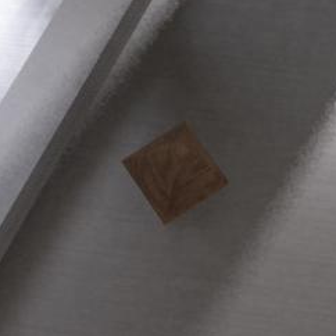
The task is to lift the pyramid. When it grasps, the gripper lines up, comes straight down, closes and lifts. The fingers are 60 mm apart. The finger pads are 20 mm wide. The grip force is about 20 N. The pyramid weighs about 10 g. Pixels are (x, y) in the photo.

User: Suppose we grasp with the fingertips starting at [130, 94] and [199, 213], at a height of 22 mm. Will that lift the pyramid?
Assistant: Yes
